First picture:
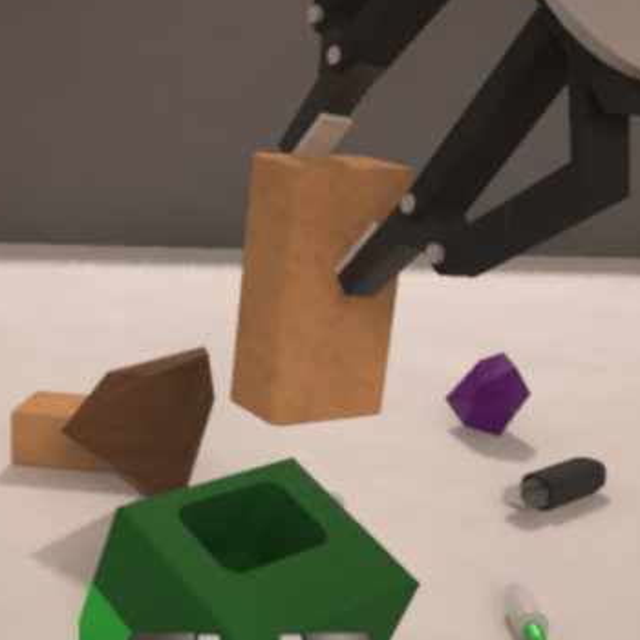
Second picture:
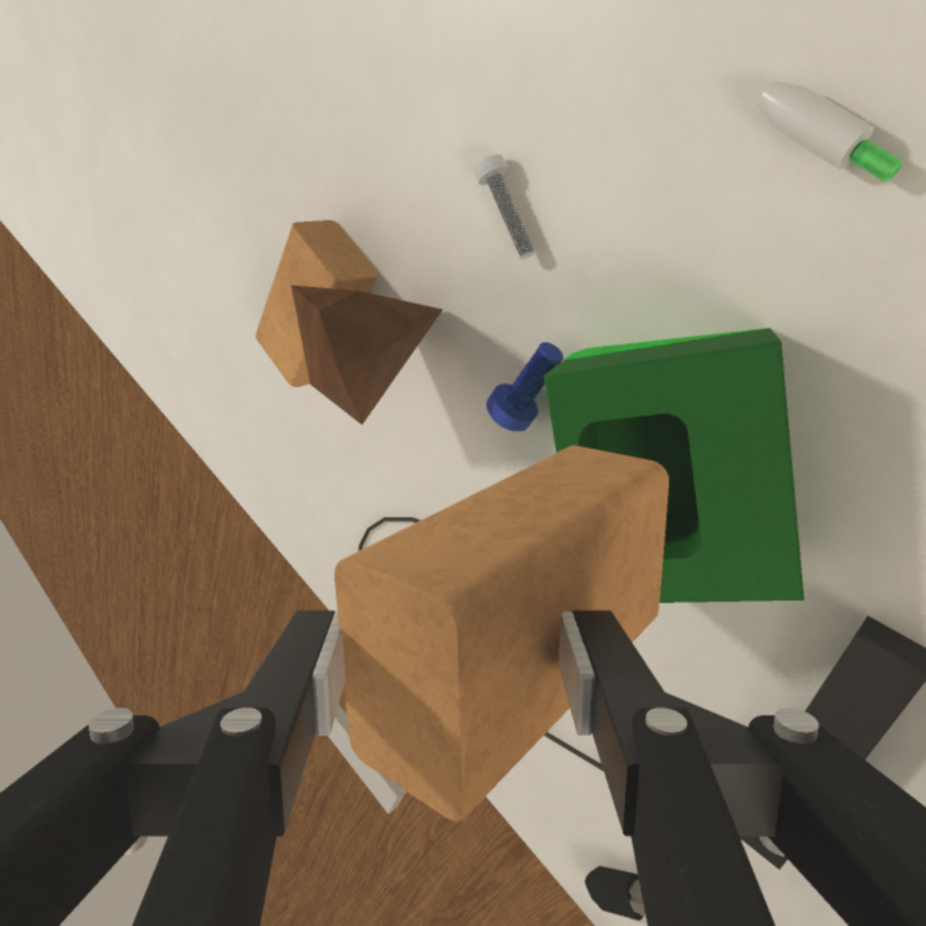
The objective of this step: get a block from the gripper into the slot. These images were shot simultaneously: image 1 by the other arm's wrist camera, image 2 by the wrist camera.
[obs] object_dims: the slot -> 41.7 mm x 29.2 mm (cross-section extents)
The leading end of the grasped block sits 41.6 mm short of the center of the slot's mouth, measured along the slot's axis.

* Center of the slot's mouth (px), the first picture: [253, 524]
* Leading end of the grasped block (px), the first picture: [305, 406]
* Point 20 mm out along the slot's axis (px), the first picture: [275, 473]
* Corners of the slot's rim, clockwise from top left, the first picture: [170, 509], [274, 478], [335, 540], [230, 577]
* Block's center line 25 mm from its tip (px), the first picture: [315, 319]
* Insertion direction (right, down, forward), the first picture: [-0.30, 0.80, 0.51]
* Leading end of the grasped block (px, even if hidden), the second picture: [610, 532]
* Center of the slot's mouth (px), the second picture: [639, 490]
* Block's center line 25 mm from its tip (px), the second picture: [550, 577]
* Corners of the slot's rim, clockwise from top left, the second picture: [575, 423], [685, 410], [703, 557], [597, 562]
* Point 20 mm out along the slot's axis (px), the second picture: [632, 515]
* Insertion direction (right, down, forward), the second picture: [0.33, -0.27, 0.90]
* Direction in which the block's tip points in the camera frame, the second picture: [0.63, -0.26, 0.73]
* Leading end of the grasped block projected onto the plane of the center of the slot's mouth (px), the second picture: [628, 476]
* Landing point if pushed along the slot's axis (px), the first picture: [259, 516]

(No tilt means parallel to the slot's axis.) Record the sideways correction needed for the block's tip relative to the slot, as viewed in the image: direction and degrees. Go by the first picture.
Left, 15.2°

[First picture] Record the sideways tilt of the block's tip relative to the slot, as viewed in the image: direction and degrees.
Right, 15.2°

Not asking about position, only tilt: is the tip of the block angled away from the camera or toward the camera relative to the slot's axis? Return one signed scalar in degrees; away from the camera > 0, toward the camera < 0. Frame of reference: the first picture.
-13.2

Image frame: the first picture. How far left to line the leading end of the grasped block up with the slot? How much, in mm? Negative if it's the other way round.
0.6

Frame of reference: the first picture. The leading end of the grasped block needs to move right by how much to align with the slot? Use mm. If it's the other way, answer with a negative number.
-0.6

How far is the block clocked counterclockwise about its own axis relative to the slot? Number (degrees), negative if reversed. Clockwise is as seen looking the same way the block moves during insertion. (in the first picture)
-11.3

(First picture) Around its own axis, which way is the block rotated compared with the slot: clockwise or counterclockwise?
Clockwise

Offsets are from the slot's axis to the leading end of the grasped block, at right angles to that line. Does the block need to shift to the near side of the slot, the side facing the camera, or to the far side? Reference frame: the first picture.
near

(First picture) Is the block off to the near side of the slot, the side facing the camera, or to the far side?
far

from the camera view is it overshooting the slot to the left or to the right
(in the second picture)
to the left

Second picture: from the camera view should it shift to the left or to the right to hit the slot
to the right
